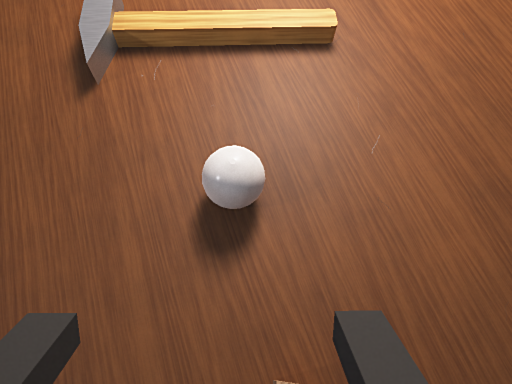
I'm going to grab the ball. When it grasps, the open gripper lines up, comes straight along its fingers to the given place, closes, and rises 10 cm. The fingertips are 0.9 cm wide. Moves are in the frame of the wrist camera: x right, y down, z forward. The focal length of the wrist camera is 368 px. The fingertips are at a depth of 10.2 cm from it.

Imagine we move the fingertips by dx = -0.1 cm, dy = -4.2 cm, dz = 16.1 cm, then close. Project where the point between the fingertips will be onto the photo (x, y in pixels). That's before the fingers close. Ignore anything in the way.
[235, 184]

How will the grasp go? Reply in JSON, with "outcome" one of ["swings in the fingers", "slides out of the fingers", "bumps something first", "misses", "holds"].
{"outcome": "holds"}

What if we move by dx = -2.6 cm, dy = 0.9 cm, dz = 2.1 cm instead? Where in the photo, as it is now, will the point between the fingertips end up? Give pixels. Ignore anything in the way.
[138, 329]
